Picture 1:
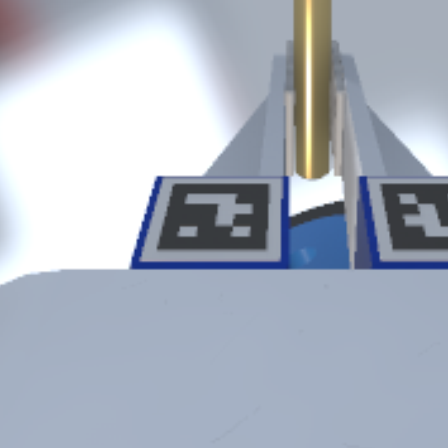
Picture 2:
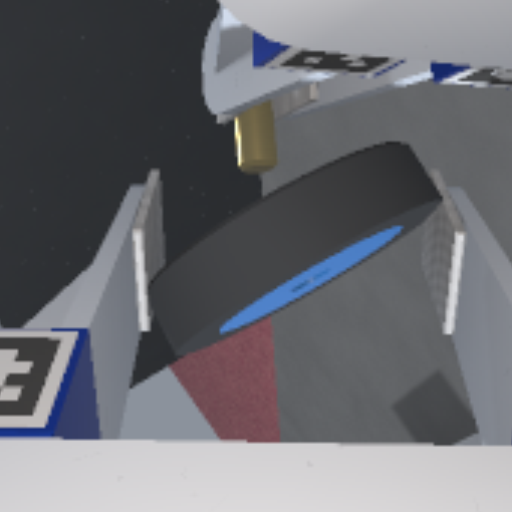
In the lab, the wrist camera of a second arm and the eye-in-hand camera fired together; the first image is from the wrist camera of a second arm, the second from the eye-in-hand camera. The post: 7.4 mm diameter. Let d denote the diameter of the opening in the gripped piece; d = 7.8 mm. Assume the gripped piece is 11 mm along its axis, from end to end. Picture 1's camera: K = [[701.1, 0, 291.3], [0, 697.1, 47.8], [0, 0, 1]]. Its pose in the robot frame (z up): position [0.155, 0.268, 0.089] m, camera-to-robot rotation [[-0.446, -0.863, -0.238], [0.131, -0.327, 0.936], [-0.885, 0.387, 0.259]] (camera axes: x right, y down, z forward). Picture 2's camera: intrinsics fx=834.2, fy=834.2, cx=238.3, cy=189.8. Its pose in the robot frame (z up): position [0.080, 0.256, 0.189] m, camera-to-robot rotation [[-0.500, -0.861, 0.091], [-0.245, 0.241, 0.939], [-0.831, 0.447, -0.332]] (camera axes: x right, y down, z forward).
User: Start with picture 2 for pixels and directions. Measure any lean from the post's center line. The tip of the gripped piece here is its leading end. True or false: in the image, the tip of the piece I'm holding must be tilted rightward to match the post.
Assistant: True
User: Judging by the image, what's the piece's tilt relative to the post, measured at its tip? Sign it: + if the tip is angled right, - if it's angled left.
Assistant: -24°
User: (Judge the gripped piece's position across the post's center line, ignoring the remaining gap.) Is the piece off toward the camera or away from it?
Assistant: toward
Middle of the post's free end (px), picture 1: (312, 173)
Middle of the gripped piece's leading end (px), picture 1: (299, 258)
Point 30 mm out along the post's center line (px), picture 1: (312, 290)
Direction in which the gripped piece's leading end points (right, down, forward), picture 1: [-0.38, -0.91, -0.13]
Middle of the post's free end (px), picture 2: (258, 169)
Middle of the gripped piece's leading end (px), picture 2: (277, 222)
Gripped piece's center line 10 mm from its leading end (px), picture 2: (307, 274)
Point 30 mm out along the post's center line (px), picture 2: (273, 334)
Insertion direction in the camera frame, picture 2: [-0.08, -0.97, 0.23]
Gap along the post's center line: 12.5 mm
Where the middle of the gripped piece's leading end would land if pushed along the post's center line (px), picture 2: (270, 149)
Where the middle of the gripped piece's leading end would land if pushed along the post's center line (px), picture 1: (298, 204)
